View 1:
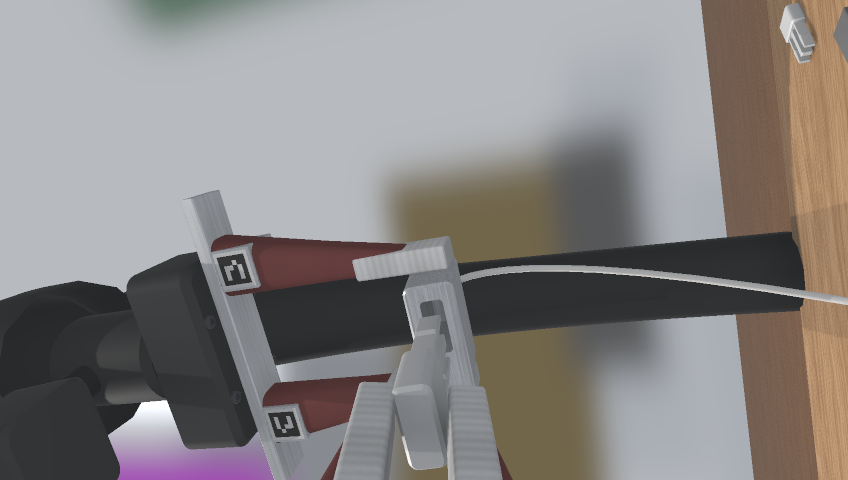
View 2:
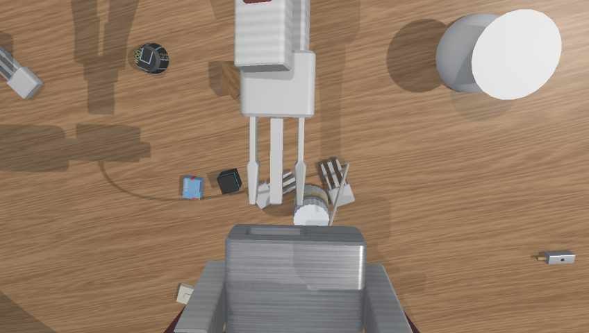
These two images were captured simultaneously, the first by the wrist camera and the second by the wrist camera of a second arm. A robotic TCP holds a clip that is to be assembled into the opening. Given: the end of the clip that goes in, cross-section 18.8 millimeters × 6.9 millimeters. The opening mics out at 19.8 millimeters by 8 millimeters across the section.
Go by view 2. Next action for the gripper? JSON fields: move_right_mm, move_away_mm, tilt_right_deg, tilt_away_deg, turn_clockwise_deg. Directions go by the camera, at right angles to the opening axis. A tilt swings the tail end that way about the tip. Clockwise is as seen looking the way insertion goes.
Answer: {"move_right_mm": 0.1, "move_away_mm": -0.2, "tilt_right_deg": 0, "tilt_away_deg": 0, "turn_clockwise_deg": 0}
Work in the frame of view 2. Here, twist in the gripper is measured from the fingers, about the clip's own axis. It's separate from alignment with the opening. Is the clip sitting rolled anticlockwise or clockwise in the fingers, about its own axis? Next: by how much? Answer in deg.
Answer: Anticlockwise, 14°
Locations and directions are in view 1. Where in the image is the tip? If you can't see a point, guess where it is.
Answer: (434, 340)
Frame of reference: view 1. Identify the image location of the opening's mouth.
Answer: (436, 327)
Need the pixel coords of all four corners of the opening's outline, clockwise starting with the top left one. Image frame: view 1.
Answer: (418, 302), (441, 298), (453, 351), (431, 355)
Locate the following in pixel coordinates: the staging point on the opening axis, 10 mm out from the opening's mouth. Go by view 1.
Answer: (434, 340)
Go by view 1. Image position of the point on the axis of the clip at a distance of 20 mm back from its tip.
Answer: (429, 371)
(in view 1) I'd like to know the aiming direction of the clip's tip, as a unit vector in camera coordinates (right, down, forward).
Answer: [0.10, -0.26, 0.96]
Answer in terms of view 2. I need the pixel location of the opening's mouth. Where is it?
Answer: (276, 231)
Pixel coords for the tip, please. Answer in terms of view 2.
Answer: (276, 202)
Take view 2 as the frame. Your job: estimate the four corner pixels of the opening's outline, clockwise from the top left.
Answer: (247, 227), (306, 228), (306, 236), (244, 235)
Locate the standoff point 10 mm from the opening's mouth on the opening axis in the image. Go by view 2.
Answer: (276, 202)
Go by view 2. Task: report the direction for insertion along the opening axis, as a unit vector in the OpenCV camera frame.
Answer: [-0.02, 0.99, 0.13]
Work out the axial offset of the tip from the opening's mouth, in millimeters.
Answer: 9.9 mm
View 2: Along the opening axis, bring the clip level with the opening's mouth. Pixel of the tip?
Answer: (276, 231)
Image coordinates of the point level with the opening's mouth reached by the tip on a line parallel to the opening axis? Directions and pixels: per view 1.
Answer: (437, 327)
